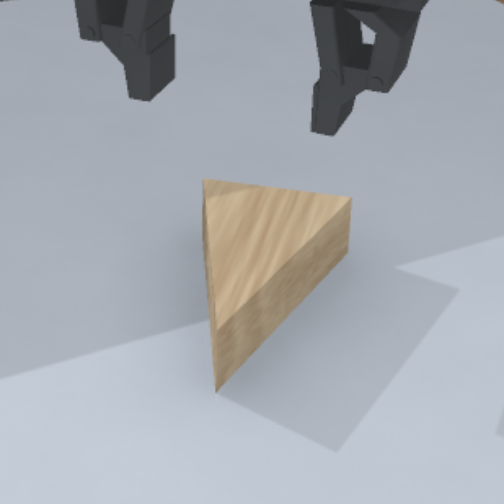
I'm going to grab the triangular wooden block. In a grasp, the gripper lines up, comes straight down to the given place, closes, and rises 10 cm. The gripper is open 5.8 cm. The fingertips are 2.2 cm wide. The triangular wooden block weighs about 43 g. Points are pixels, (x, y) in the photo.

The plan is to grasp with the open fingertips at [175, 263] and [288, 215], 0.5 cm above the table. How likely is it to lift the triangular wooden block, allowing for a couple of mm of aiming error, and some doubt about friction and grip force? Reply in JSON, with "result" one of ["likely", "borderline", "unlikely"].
{"result": "borderline"}
